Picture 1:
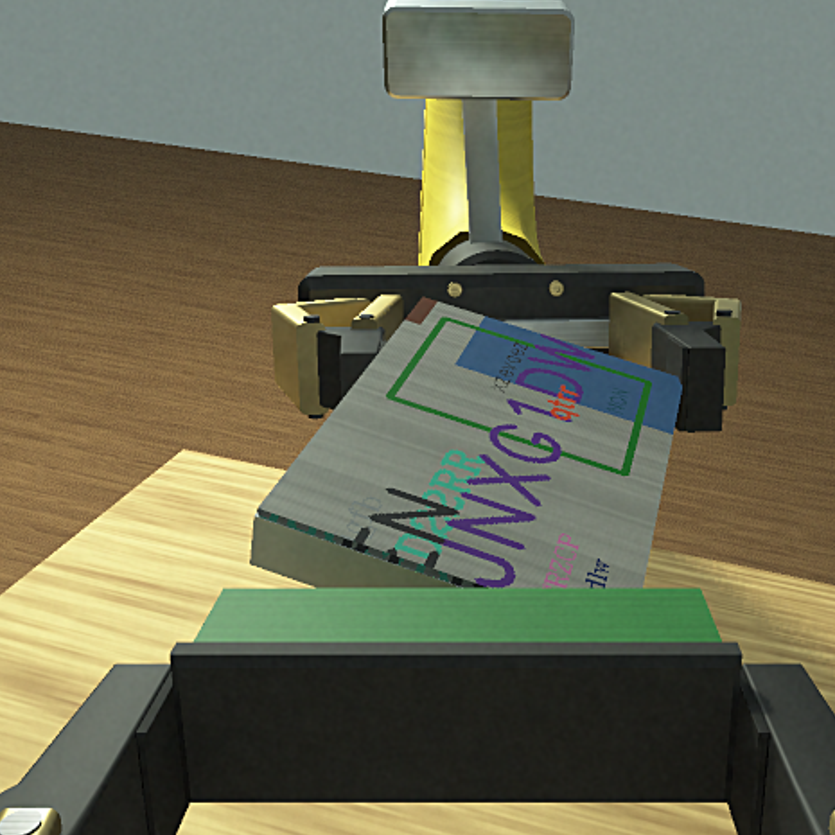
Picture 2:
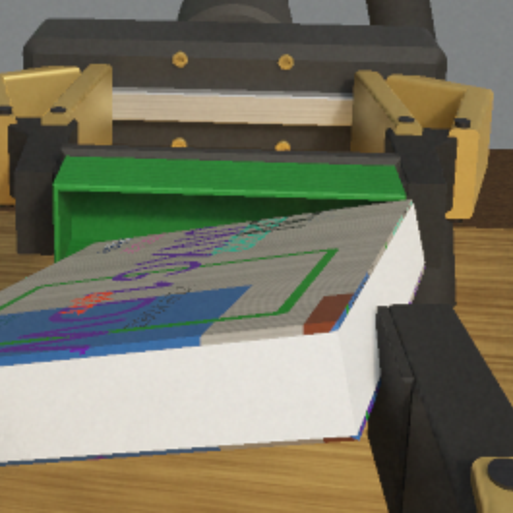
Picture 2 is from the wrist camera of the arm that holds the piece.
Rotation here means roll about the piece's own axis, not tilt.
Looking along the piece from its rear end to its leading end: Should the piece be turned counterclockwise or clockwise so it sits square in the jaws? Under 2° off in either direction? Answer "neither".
Clockwise

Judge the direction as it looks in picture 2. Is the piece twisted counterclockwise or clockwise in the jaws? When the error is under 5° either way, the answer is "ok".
Counterclockwise
